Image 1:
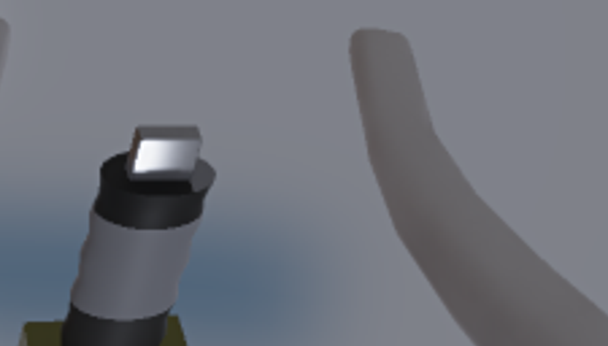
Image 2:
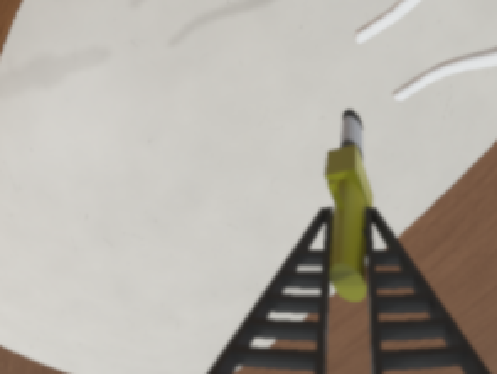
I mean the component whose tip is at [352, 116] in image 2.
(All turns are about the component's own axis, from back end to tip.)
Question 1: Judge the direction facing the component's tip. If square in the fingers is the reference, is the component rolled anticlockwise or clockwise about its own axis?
clockwise
